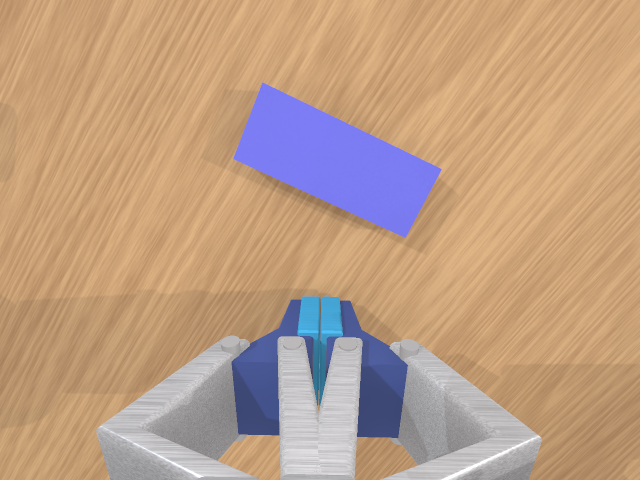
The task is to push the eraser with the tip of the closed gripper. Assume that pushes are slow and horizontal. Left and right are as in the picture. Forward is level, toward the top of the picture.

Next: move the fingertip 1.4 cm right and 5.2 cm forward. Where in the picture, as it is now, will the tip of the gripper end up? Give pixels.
(367, 170)

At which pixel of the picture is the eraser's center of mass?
(336, 163)

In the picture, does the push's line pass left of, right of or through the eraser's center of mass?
Right of it

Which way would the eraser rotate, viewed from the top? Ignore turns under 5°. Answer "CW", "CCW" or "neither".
CCW

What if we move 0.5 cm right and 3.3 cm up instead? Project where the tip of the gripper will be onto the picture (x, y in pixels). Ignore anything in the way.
(340, 401)

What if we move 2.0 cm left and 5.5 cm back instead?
(265, 466)
